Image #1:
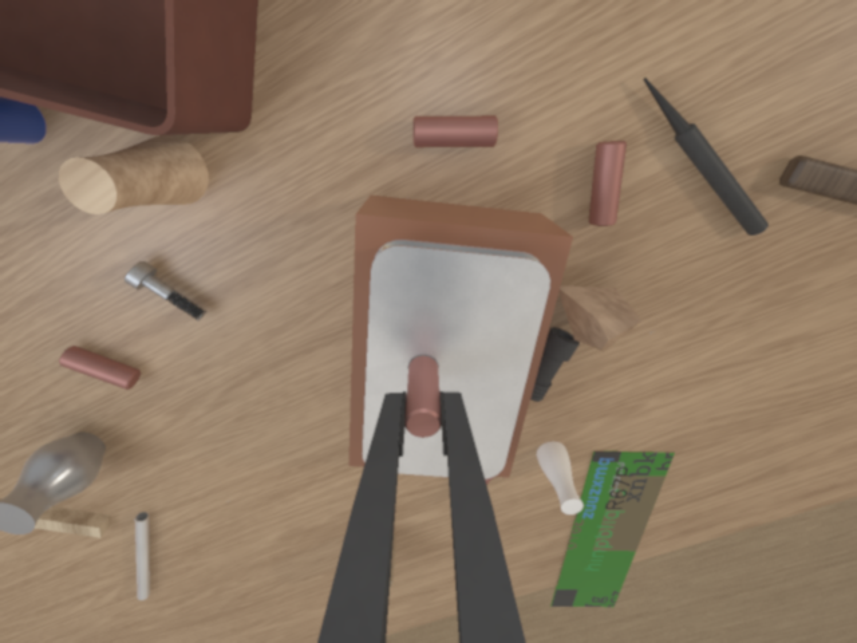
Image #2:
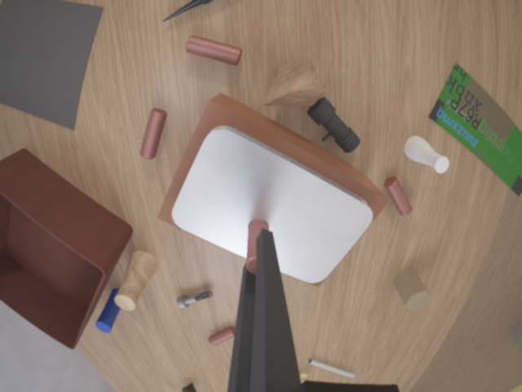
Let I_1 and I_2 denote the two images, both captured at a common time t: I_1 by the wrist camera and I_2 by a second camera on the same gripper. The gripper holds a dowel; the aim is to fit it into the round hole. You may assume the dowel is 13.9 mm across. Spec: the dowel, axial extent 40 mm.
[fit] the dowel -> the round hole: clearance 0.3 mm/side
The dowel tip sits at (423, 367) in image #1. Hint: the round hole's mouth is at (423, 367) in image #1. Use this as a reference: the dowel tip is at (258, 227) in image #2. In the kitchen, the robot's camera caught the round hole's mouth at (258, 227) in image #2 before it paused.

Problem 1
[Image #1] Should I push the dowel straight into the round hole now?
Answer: Yes. It's lined up and straight, so slide it straight in.
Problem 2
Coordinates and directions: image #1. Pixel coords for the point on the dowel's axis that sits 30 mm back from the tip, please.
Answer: (423, 408)
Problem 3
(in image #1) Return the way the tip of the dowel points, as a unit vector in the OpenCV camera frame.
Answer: [-0.01, -0.44, 0.90]
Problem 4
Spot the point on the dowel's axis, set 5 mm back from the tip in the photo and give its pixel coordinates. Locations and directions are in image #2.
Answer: (258, 231)
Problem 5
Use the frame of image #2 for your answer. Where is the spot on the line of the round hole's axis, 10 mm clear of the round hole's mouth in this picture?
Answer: (258, 236)
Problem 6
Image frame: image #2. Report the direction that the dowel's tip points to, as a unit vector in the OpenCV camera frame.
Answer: [-0.01, -0.44, 0.90]
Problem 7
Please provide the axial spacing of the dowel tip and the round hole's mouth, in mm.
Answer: 0 mm
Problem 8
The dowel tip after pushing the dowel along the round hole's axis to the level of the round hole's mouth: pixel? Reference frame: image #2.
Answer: (258, 227)
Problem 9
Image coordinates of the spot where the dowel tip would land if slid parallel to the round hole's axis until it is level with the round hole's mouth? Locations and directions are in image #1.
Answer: (423, 367)
